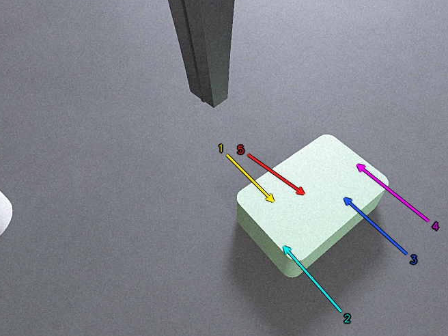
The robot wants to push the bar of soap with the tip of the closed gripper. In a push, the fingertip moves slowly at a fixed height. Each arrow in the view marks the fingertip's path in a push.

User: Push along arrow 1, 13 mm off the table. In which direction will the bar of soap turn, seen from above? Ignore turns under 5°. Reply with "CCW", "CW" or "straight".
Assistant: CCW
